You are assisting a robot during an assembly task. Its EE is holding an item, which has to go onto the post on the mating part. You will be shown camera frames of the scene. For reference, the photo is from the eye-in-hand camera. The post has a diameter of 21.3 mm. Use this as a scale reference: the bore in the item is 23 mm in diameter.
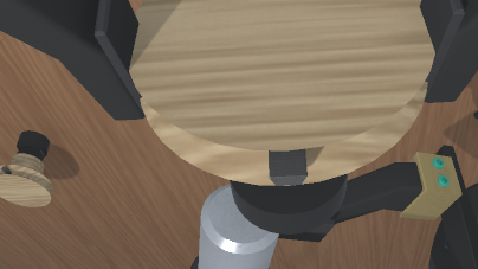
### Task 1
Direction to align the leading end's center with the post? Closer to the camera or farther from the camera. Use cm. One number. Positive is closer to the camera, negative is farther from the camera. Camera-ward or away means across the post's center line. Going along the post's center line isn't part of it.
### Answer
0.78
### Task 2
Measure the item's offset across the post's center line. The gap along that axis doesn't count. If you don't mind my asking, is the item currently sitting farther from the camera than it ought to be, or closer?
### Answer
farther
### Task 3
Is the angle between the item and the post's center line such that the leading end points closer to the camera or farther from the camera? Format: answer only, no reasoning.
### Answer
Farther
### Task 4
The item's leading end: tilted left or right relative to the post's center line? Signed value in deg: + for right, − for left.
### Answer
10.3
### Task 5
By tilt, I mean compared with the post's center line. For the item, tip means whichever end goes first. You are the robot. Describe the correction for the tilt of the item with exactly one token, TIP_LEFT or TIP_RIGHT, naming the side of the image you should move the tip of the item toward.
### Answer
TIP_LEFT
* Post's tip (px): [242, 213]
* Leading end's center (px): [288, 183]
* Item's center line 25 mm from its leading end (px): [285, 122]
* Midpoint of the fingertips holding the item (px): [283, 83]
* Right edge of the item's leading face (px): [345, 191]
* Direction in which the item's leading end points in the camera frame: [0.08, 0.65, 0.76]
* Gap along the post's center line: 0.69 cm
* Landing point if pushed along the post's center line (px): [284, 197]
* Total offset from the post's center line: 1.25 cm
